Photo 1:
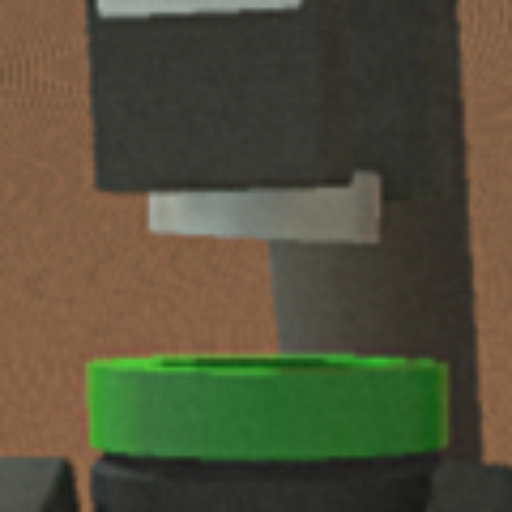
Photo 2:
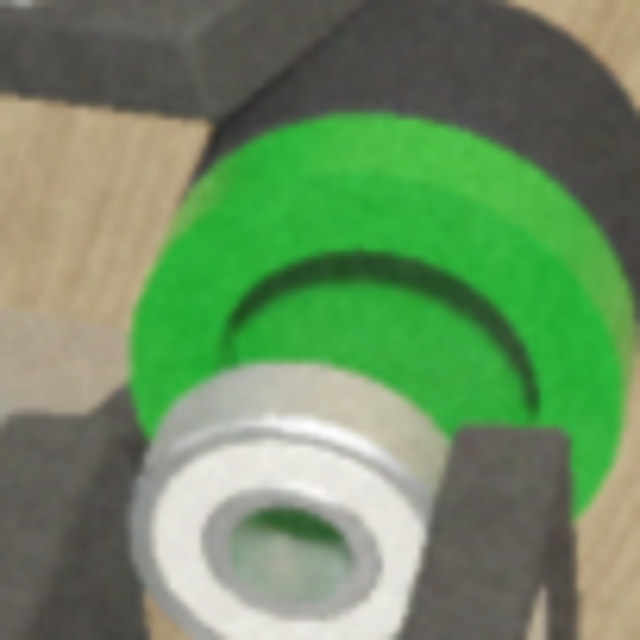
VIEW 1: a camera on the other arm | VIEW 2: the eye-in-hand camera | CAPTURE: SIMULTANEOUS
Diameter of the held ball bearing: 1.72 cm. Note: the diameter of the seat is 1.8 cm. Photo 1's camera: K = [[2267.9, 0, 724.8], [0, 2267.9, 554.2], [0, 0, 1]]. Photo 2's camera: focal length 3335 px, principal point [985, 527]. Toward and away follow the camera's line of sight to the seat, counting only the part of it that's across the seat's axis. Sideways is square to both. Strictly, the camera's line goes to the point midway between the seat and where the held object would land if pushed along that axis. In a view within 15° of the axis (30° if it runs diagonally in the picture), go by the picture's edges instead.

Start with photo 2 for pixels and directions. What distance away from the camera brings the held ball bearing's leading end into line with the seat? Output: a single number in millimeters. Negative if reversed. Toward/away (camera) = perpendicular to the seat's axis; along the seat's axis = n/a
-1
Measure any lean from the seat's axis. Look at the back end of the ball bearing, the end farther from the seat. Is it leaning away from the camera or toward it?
Away
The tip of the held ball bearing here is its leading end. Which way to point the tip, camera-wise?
Away from the camera.
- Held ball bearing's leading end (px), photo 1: [264, 236]
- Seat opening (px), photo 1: [270, 363]
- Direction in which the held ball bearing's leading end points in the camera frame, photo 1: [-0.05, 0.99, 0.14]
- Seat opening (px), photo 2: [377, 388]
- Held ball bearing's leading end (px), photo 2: [310, 494]
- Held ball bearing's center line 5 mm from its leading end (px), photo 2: [291, 553]
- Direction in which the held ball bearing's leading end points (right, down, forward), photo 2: [0.03, -0.62, 0.79]
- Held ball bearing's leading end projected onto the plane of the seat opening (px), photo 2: [342, 393]
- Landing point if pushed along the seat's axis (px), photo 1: [265, 365]
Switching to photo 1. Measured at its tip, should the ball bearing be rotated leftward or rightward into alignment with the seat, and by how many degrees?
Rightward, 2°
